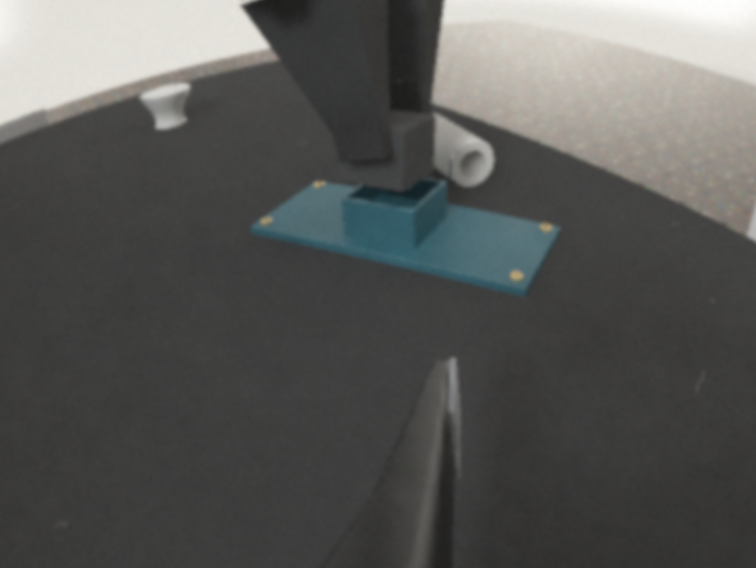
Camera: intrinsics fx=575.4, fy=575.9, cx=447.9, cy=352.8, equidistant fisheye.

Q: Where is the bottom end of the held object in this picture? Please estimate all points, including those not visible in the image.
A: (387, 176)
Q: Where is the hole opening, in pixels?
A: (395, 189)
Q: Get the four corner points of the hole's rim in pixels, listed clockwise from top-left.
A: (346, 197), (381, 171), (442, 181), (411, 209)
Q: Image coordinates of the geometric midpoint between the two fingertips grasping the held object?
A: (390, 141)
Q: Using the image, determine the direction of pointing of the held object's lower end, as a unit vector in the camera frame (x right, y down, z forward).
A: [-0.05, 0.80, 0.59]
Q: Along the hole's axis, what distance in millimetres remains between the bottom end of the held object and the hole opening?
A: 8.6 mm
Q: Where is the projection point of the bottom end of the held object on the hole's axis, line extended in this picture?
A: (394, 170)
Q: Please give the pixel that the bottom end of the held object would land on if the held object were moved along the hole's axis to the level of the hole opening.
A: (388, 195)
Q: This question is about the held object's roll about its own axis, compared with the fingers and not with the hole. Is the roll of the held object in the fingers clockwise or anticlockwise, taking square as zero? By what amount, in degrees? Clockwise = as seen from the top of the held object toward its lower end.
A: 0°
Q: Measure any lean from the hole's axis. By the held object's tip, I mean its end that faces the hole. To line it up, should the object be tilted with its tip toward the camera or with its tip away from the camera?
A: Tilt it 3° with its tip away from the camera.
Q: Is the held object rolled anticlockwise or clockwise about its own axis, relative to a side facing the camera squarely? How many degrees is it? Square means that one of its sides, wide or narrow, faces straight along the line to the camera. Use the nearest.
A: clockwise, 28°
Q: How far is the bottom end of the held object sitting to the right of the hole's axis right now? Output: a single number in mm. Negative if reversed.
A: -3.1
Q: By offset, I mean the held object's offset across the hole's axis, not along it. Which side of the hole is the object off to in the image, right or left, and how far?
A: Left, 3.1 mm
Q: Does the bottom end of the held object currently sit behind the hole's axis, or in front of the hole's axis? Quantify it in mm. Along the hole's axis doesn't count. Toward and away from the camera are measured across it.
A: Hard to tell from this view: somewhere between 15.0 mm in front and 4.0 mm in front. A closer look or another angle would help.
